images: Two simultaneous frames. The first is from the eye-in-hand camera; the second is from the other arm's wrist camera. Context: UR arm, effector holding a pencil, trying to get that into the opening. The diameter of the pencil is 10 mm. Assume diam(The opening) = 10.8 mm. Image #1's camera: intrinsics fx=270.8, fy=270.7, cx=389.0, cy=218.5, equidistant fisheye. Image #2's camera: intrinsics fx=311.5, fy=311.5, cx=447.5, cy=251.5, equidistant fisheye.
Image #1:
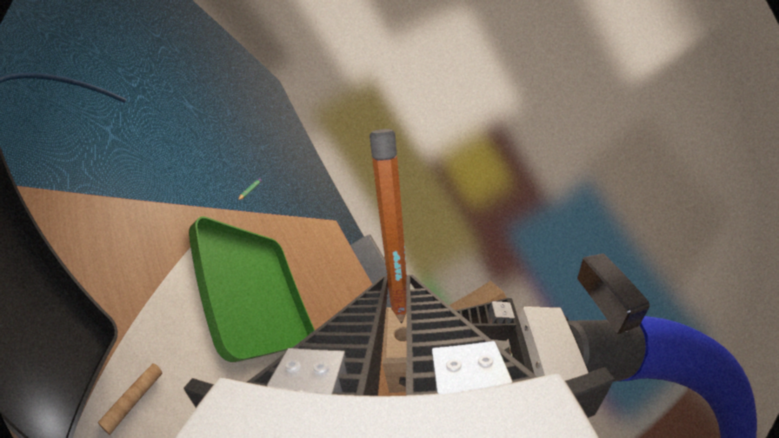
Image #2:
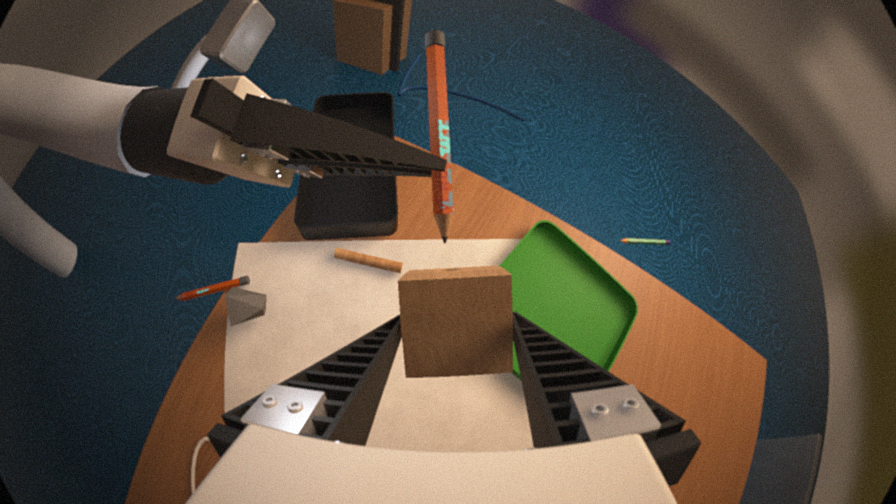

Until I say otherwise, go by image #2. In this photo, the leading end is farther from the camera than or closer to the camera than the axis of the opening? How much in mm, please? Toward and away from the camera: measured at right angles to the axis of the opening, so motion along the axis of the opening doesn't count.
farther, 0.1 mm
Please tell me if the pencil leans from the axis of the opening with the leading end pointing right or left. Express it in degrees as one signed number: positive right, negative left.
0
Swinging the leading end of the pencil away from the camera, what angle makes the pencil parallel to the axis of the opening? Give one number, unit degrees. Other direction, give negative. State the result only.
0
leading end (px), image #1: [401, 323]
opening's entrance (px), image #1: [402, 334]
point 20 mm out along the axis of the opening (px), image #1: [400, 313]
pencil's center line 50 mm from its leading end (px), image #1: [394, 255]
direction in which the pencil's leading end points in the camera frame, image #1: [0.09, 0.88, 0.47]
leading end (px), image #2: [444, 243]
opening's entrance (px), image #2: [447, 269]
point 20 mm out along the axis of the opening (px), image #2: [444, 223]
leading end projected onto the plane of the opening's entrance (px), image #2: [446, 269]
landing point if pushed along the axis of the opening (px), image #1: [402, 334]
